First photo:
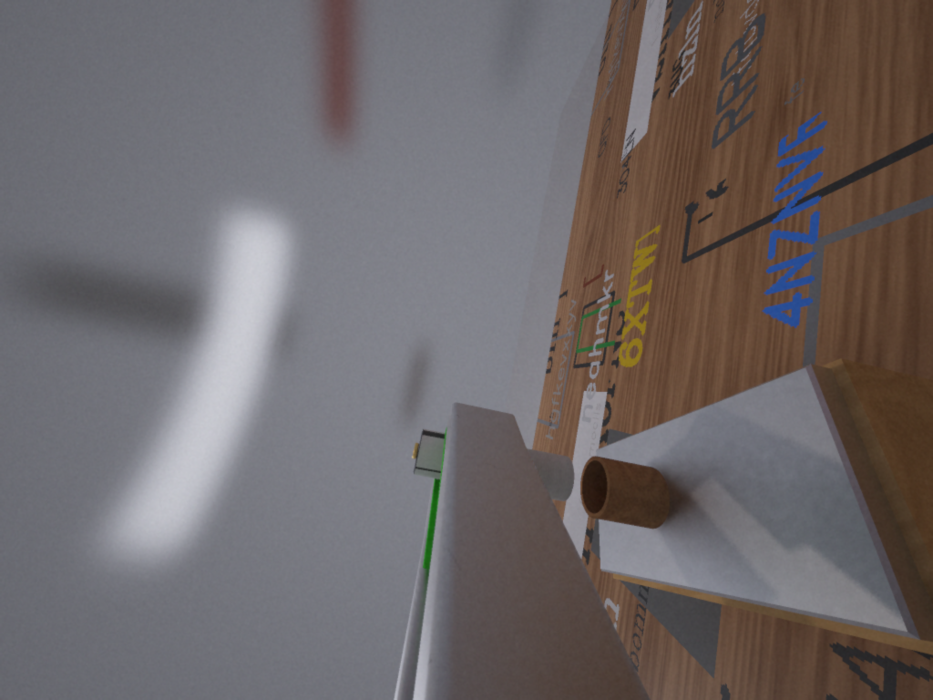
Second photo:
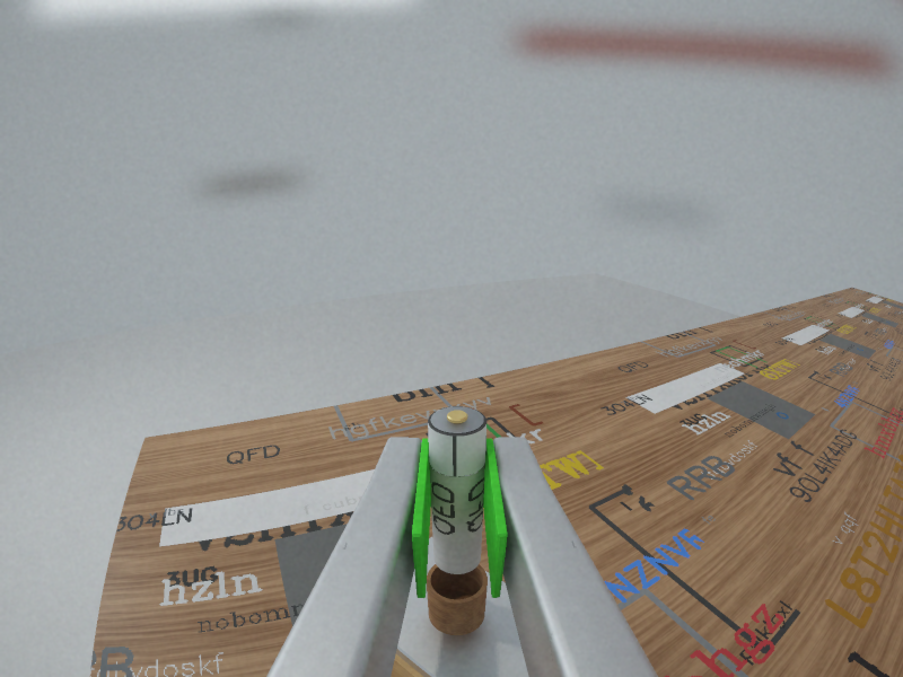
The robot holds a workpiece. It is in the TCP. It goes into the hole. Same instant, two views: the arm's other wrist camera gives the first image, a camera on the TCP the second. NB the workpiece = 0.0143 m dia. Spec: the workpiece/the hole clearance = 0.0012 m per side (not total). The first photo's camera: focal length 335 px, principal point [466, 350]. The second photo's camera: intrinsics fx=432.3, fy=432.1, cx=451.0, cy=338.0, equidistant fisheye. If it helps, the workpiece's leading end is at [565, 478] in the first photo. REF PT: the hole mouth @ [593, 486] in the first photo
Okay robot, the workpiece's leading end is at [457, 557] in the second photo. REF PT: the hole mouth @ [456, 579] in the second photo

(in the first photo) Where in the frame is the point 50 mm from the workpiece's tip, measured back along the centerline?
[417, 451]
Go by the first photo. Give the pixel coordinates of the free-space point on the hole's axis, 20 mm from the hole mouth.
[536, 475]
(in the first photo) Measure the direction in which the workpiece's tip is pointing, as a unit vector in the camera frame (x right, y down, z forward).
[0.98, 0.21, 0.08]
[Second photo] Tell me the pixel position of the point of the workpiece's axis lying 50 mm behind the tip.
[457, 419]
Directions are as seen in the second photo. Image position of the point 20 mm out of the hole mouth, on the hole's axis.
[457, 537]
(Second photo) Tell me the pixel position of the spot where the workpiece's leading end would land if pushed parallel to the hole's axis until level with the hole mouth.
[457, 576]
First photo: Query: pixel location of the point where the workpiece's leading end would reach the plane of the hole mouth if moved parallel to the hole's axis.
[592, 483]
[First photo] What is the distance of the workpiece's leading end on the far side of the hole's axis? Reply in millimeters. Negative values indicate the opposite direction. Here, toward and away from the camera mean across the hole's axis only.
+0.9
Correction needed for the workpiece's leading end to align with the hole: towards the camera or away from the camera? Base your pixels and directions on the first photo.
towards
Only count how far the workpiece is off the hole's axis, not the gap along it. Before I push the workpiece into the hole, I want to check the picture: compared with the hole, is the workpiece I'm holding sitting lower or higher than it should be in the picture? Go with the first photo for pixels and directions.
higher
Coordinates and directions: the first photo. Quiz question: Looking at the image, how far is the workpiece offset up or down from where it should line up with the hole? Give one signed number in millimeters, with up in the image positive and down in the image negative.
+0.7 mm
